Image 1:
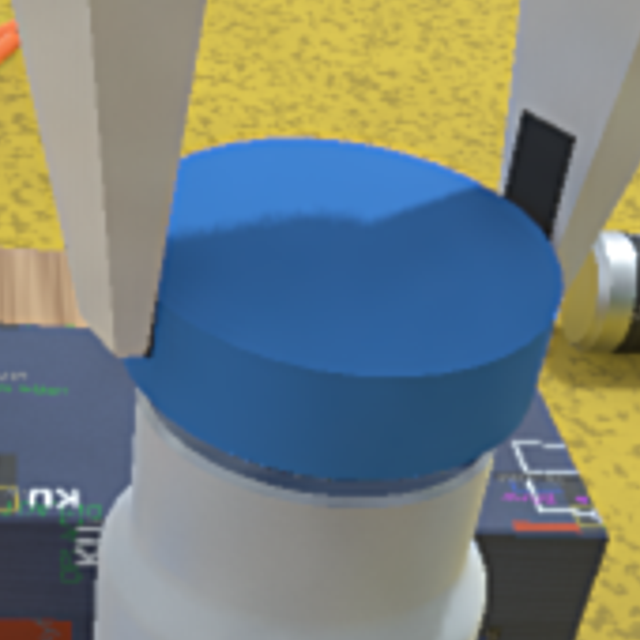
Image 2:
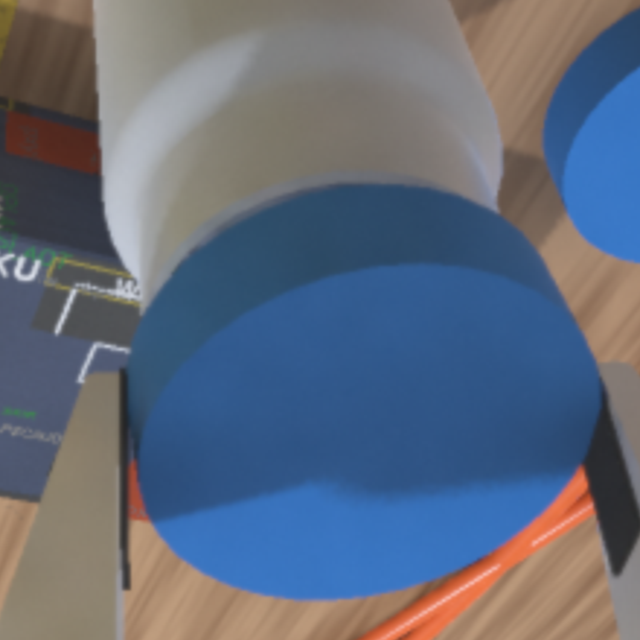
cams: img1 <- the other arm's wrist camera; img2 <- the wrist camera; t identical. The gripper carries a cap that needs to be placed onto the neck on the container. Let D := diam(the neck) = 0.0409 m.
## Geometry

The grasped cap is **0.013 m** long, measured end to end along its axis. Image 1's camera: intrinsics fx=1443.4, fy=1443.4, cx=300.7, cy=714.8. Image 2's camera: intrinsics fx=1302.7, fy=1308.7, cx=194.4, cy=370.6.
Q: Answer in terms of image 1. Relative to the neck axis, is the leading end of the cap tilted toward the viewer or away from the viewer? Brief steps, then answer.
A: Leading end at [328, 349]
10 mm back along its center line: [341, 267]
If it were straight, that would be at [342, 263]
The difference has a component of 3.7 px toward the viewer
At about 4.26 px/mm, that's 3.7 / 4.26 = 0.9 mm
Its back end leans asin(0.9 / 10) = 5° that way, so its leading end points away from the viewer
So: away
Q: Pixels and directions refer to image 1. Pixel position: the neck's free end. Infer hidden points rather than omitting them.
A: [321, 396]
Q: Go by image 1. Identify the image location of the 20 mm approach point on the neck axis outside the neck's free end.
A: [348, 225]
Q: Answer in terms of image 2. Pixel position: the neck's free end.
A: [333, 327]
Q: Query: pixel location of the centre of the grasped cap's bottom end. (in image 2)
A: [343, 366]
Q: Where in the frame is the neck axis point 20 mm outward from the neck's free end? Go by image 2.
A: [364, 472]
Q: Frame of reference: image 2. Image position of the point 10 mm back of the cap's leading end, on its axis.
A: [364, 433]
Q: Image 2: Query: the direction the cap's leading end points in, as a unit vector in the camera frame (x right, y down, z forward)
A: [-0.13, -0.67, 0.73]
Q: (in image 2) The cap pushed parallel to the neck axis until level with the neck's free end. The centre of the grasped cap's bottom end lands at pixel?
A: [334, 326]
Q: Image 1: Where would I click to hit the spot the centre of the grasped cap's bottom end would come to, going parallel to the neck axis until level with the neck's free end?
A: [321, 397]
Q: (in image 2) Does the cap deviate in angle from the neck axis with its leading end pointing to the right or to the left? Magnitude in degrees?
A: left, 4°
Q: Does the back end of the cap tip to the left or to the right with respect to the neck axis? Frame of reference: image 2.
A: right
